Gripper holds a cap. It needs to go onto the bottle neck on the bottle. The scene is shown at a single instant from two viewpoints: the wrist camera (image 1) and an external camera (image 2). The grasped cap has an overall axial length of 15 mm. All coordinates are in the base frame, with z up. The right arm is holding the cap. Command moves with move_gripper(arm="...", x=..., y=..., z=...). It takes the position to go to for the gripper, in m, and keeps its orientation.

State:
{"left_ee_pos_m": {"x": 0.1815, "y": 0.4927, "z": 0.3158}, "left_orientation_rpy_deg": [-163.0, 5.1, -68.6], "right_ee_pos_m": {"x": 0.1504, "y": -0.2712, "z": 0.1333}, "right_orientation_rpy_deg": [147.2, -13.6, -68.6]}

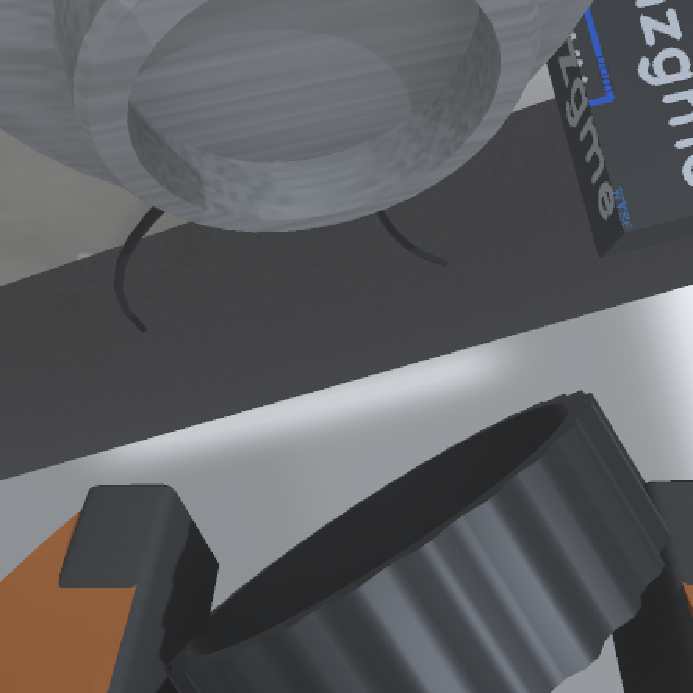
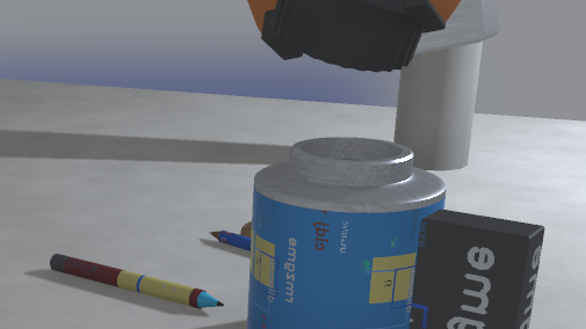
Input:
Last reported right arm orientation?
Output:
[147.2, -13.6, -68.6]
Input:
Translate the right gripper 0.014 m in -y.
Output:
move_gripper(arm="right", x=0.1504, y=-0.2852, z=0.1333)
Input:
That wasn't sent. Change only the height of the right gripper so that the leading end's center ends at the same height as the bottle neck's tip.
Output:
move_gripper(arm="right", x=0.1504, y=-0.2712, z=0.0891)
